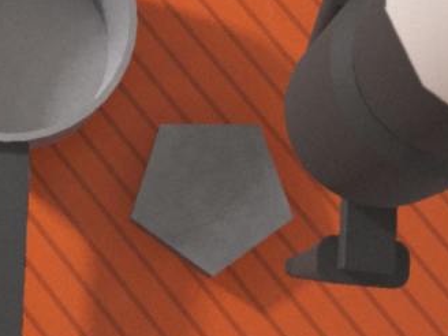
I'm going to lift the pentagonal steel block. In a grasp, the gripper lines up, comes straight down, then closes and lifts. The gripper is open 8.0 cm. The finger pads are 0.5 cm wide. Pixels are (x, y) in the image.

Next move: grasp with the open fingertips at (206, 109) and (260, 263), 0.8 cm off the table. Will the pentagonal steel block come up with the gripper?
Yes
